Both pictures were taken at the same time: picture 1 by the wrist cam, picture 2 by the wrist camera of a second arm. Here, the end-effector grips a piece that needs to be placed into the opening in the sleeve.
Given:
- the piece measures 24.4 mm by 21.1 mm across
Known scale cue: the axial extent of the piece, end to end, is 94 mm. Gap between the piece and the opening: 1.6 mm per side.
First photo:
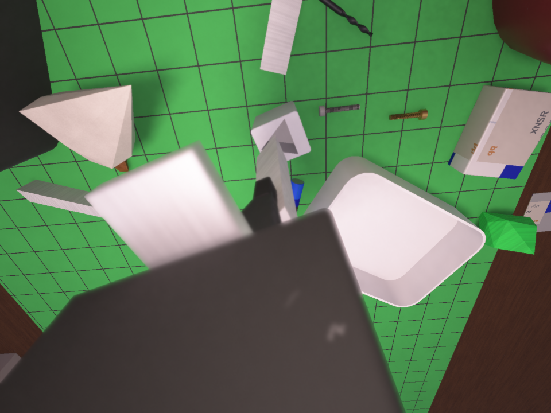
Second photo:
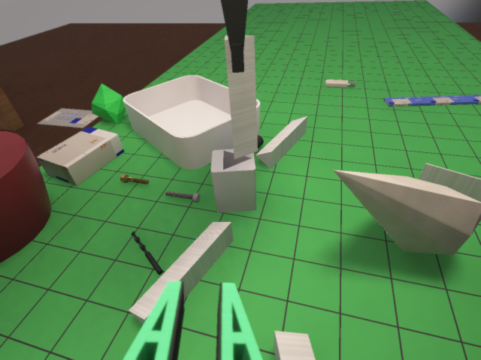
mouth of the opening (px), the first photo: (281, 141)
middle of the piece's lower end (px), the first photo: (272, 151)
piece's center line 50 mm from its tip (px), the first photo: (276, 184)
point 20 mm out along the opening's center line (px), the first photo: (281, 149)
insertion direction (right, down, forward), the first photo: [0.00, -0.50, 0.86]
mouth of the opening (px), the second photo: (232, 159)
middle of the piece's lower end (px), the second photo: (242, 152)
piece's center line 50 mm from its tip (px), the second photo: (238, 97)
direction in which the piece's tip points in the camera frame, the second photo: [0.06, 0.83, 0.55]
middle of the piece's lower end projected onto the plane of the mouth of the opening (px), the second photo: (242, 156)
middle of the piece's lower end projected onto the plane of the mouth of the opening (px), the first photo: (272, 149)
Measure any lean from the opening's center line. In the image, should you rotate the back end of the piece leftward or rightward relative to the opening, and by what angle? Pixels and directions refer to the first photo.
Leftward, 2.6°
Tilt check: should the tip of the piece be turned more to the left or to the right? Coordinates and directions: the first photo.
right
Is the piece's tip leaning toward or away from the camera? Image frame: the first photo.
It's leaning toward the camera.
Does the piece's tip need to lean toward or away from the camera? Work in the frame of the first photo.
It needs to lean away from the camera.
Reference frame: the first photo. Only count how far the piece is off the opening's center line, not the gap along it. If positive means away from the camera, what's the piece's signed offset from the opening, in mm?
+6.2 mm
